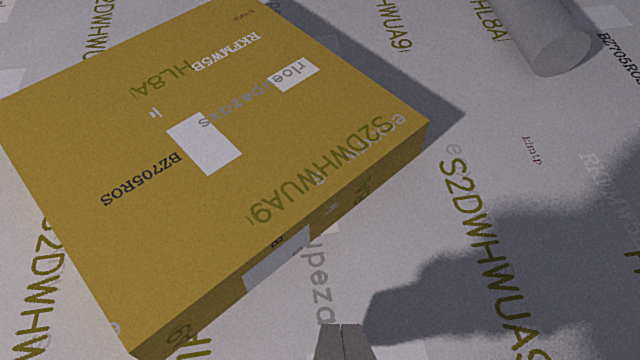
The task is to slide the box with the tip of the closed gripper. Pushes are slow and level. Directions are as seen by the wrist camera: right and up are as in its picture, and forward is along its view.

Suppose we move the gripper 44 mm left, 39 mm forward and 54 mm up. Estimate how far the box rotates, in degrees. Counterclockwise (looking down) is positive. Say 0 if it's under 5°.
0

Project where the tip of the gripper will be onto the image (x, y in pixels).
[225, 172]

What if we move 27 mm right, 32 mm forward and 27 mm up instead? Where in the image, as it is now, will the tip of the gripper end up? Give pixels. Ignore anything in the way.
[406, 244]
